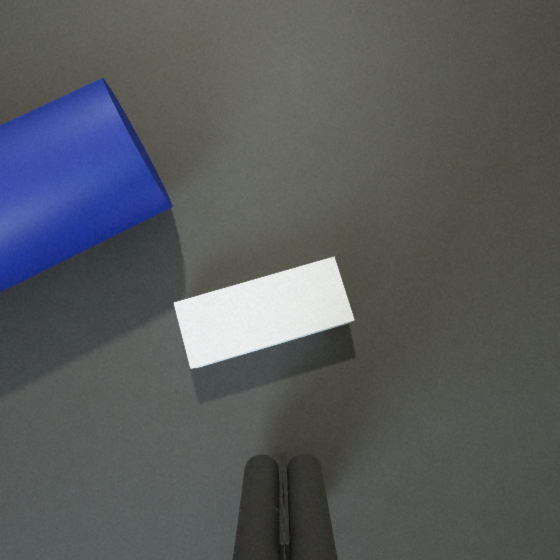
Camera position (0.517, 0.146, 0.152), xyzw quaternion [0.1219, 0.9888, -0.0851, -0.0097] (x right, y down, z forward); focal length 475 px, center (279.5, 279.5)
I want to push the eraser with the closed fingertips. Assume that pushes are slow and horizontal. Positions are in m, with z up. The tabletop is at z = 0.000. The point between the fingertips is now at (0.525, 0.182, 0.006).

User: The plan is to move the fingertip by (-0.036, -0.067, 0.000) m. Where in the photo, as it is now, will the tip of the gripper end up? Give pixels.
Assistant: (341, 243)

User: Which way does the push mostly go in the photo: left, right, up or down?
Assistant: up

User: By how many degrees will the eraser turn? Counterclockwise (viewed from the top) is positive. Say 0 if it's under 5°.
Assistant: 47
